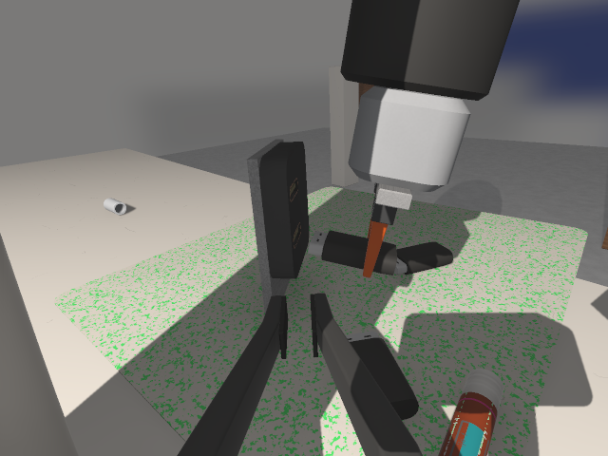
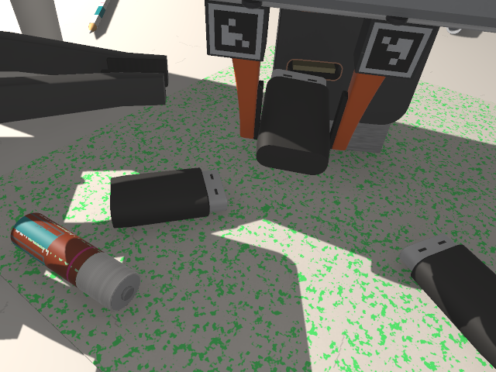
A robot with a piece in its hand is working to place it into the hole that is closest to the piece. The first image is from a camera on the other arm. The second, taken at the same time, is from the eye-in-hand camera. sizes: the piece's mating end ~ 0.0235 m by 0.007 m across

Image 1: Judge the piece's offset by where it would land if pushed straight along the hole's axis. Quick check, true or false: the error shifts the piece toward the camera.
True

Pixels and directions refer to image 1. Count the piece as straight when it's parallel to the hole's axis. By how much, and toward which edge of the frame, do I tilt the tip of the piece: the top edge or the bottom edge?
12° toward the bottom edge

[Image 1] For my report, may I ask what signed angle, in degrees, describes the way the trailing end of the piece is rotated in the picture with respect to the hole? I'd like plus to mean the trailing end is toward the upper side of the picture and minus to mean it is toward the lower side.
-12°

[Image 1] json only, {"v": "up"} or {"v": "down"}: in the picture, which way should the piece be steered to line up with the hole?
{"v": "up"}

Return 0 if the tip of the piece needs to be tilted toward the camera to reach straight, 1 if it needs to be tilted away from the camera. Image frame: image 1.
1

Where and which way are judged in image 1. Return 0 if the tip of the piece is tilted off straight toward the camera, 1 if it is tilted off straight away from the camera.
0
